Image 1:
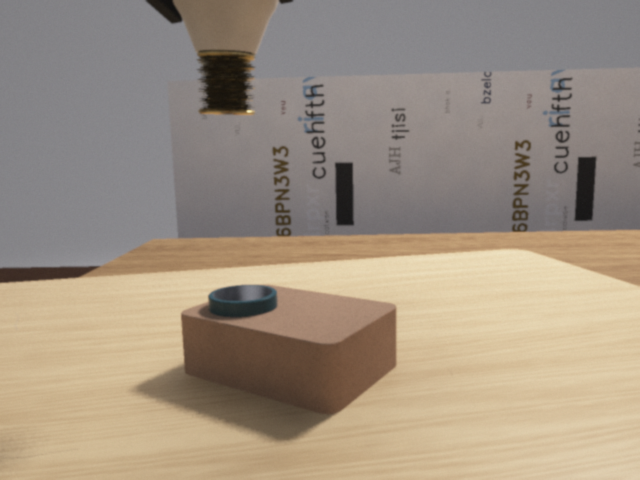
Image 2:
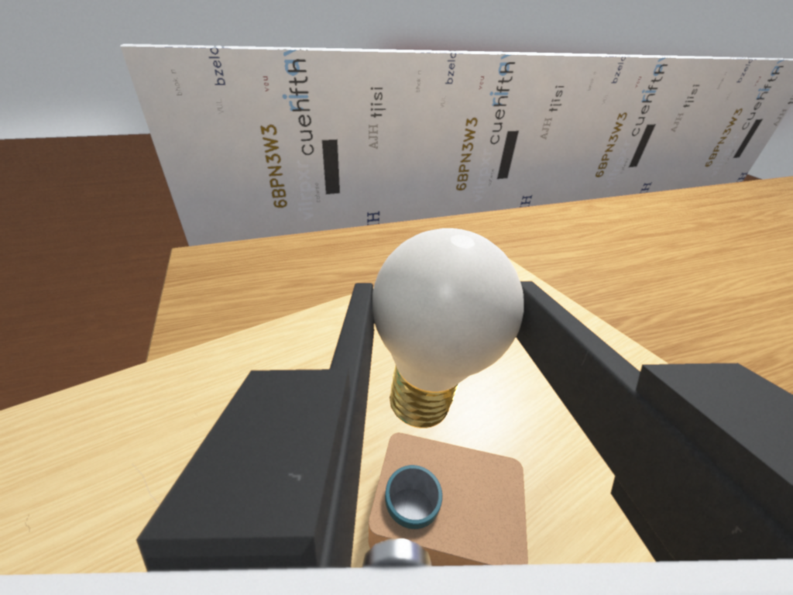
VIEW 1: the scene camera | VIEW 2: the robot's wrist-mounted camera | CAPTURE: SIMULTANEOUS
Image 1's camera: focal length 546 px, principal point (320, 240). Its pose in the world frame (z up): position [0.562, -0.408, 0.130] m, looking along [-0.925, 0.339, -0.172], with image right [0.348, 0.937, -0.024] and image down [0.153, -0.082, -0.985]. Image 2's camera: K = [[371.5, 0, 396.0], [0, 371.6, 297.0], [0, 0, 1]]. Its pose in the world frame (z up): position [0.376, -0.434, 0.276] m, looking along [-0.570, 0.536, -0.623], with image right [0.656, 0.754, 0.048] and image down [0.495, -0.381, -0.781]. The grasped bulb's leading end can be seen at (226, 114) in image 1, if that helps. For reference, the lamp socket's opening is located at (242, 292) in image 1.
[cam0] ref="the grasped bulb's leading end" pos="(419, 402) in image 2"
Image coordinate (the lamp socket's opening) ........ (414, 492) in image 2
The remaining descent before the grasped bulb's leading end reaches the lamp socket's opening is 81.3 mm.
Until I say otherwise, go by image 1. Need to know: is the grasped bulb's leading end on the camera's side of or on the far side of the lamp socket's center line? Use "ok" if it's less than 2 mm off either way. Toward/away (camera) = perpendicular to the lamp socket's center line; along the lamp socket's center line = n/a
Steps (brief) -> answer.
Image 1: lower end at (226, 114), lamp socket at (242, 292)
Image 2: lower end at (419, 402), lamp socket at (414, 492)
Let g be the gap along the axis, d the offset away from image 1's camera, and s the offset to the right in image 1
s ≈ -3.0 mm
In image 1 it looks 79.3 mm out along the axis: 0.97 g + 0.26 d = 79.3
In image 2 it looks -4.2 mm across the axis (right is positive): -0.67 d + 0.75 s = -4.2
Solving: g = 81.0 mm, d = 2.9 mm
Answer: far side

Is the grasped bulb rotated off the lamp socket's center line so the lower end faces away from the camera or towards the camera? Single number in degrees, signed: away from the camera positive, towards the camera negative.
4

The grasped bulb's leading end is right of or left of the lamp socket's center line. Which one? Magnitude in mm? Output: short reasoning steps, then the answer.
Lower end at (226, 114), lamp socket at (242, 292)
Gap along the axis ≈ 81.3 mm
Pushed straight in, it lands at (236, 291)
Its miss has a component of 6.5 px left
Scale that way ≈ 2.16 px/mm
Offset = 6.5 / 2.16 = 3.0 mm
Answer: left, 3.0 mm
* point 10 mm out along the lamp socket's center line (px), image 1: (241, 271)
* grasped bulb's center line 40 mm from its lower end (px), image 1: (225, 18)
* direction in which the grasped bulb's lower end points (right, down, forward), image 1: [-0.03, 0.97, 0.22]
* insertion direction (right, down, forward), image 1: [0.02, 0.98, 0.17]
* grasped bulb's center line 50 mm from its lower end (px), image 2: (442, 316)
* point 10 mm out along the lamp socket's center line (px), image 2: (415, 484)
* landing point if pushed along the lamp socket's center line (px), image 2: (406, 490)

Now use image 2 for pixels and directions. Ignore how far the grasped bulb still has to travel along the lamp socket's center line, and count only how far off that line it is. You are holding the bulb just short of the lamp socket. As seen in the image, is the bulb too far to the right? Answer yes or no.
No

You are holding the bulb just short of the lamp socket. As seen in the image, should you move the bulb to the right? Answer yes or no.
Yes
